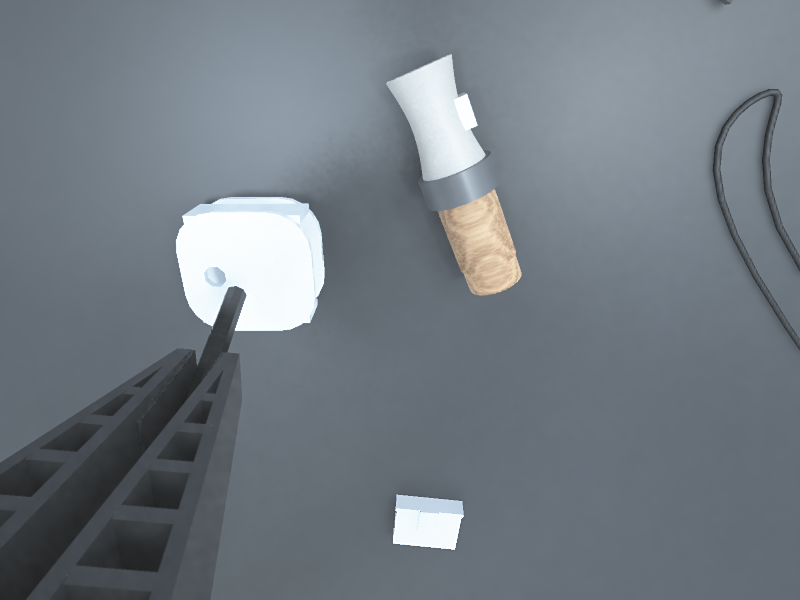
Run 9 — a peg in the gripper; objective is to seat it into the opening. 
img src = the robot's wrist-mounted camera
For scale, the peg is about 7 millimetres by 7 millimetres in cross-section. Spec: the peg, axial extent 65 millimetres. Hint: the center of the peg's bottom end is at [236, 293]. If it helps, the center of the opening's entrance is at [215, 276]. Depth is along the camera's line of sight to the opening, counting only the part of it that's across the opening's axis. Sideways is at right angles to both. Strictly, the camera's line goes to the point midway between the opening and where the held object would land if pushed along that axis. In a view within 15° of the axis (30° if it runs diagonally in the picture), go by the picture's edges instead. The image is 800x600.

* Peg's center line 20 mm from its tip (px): [222, 332]
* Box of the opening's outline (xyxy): [204, 267, 226, 286]
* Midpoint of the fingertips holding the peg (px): [210, 373]
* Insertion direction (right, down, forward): [0.03, -0.43, 0.90]
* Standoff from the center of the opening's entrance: 8 mm
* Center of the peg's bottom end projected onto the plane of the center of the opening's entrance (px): [242, 285]
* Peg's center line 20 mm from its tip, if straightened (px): [216, 318]
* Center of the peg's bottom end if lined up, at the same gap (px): [207, 285]

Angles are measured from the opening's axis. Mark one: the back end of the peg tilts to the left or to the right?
right

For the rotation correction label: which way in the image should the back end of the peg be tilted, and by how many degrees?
Left, 12°

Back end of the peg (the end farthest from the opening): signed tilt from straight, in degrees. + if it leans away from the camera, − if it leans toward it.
11°

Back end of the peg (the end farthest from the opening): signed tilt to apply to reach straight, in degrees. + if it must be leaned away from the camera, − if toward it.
-11°
